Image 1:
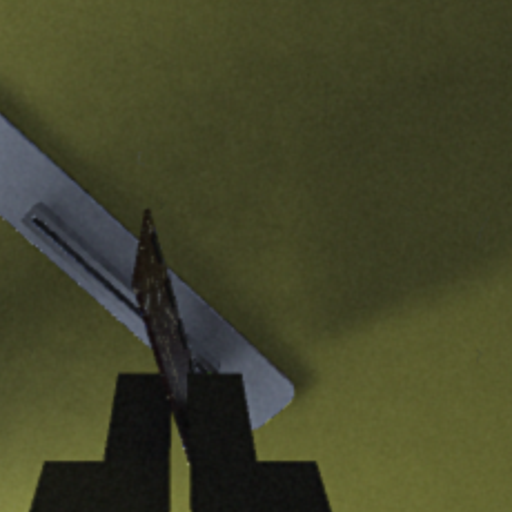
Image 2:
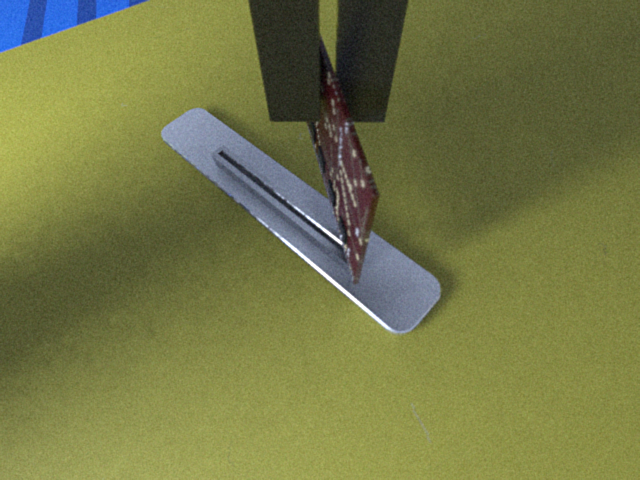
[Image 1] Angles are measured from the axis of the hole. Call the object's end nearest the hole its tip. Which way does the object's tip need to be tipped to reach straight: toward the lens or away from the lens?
Away from the lens, by 3°.
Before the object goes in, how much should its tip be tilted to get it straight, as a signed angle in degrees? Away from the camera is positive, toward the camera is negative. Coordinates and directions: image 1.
+3°
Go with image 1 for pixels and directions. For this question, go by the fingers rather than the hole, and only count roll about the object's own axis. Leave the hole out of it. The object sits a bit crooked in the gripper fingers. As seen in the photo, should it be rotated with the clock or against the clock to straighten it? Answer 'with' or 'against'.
with
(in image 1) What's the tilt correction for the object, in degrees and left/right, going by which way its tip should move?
6° right
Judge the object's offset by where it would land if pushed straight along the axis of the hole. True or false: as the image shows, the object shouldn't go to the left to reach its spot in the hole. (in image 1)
False
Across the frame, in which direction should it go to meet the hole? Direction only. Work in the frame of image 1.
left
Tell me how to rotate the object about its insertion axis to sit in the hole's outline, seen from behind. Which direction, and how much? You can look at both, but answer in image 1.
Counterclockwise, 32 degrees
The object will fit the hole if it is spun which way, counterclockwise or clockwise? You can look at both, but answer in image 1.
counterclockwise
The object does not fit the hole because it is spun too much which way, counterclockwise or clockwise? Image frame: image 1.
clockwise
